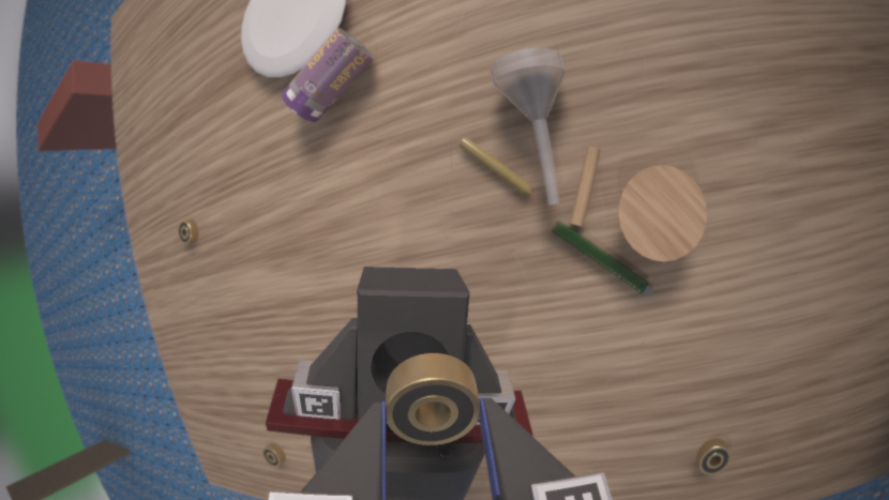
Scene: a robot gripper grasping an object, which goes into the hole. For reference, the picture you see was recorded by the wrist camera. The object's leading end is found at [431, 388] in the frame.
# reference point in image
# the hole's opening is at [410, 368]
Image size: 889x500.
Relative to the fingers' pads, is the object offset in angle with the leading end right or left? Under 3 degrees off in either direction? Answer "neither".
neither

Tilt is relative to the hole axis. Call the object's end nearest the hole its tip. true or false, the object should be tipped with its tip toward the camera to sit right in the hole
false

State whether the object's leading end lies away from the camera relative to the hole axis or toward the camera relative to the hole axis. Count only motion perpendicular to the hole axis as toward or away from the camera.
Toward

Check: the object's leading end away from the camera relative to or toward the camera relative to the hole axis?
Toward

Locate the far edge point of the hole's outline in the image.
[414, 401]

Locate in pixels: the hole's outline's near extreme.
[406, 332]

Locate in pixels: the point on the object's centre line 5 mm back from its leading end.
[432, 401]

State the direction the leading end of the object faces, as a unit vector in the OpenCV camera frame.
[0.02, -0.43, 0.90]

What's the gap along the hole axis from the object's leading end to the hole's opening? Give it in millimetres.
16 mm

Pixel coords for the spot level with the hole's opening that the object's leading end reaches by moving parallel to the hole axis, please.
[427, 361]
